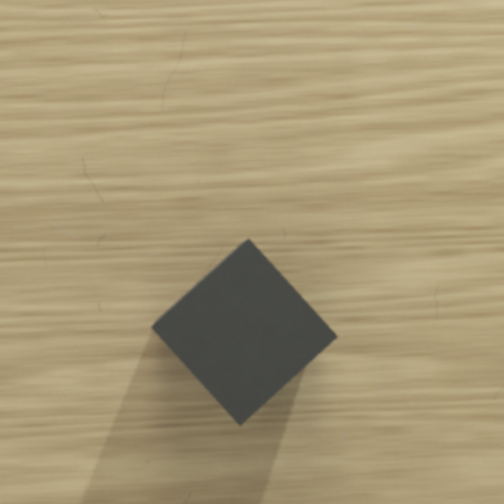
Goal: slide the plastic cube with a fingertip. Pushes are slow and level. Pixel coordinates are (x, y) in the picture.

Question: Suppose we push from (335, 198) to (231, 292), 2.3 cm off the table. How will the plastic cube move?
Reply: It slides, and turns counterclockwise by about 35° (seen from above).
